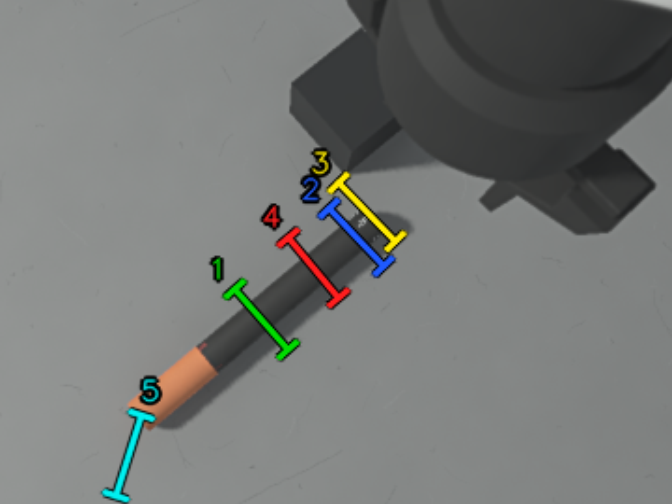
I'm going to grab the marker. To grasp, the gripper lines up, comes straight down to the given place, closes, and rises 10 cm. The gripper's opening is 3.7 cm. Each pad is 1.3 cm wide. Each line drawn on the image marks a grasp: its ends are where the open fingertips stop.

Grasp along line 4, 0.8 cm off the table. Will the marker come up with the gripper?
Yes
